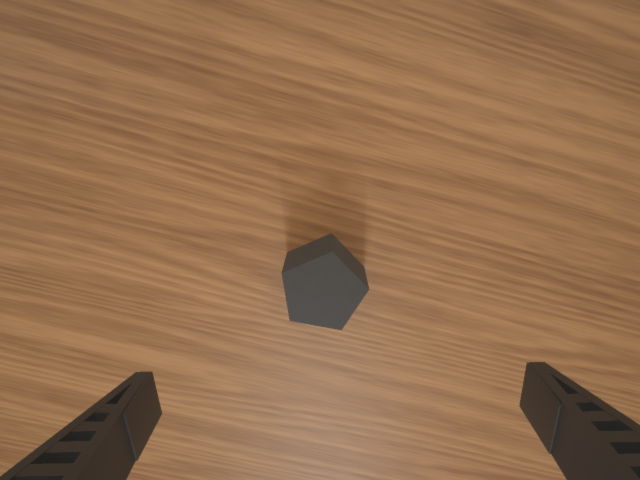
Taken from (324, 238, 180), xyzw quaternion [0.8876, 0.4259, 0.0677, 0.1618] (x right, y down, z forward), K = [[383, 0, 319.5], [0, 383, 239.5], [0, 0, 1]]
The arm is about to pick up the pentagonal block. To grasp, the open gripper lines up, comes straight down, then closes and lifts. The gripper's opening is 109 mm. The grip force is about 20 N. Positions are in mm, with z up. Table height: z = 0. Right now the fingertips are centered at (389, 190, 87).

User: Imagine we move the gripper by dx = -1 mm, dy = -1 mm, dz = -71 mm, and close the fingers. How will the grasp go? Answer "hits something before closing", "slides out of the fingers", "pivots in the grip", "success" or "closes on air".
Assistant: success

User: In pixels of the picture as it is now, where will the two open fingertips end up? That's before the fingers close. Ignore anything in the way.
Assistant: (216, 284) and (447, 277)

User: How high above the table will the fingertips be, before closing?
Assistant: 16 mm
